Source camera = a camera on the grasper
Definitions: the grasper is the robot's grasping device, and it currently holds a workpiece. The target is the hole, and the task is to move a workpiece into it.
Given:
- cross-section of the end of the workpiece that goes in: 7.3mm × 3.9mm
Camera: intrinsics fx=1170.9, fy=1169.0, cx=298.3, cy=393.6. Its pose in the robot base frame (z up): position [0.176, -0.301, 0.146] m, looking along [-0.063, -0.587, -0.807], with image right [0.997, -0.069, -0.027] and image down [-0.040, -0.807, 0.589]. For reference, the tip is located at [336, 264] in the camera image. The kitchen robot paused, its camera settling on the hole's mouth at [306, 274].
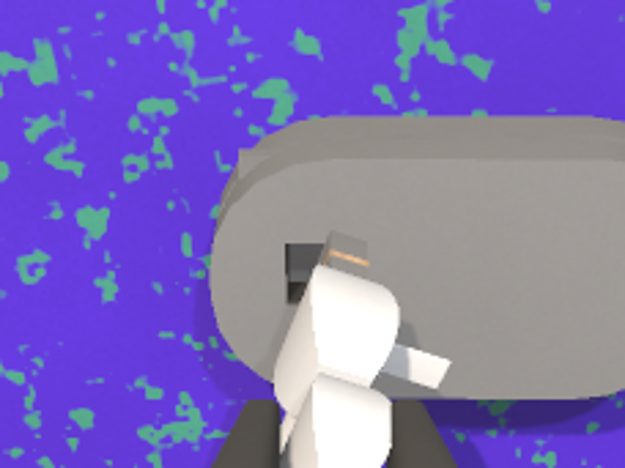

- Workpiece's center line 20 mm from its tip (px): [334, 375]
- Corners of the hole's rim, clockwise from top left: [286, 244], [326, 244], [325, 303], [287, 303]
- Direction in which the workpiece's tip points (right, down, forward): [0.03, -0.57, 0.82]
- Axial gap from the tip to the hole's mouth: 15.9 mm
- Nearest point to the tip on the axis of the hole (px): [303, 350]
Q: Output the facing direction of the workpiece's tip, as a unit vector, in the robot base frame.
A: [0.00, -0.02, -1.00]
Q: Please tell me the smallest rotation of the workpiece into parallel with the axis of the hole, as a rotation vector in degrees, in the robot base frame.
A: [1, 0, 0]
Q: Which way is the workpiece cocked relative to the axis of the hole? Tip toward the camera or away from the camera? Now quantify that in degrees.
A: Away, 1°
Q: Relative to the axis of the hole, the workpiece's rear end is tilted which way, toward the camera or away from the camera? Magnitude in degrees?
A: Toward, 1°
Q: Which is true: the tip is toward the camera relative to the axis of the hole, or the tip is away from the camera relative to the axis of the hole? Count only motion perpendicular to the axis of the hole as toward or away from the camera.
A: Toward
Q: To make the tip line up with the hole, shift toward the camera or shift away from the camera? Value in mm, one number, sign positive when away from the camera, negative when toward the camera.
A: +10.5
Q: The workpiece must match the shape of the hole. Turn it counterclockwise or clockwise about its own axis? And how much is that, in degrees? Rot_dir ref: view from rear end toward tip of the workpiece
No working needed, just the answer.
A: Counterclockwise, 20°
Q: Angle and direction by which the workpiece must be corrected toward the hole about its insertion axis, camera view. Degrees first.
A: 20° counterclockwise
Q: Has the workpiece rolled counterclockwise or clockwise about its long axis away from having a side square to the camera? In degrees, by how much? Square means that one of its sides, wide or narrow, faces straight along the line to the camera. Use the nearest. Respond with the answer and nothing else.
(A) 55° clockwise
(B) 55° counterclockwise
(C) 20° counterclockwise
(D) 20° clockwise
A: D
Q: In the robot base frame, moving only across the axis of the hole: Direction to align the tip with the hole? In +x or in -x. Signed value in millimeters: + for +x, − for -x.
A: -4.0
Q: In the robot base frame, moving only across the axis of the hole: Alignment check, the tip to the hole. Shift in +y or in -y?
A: -y
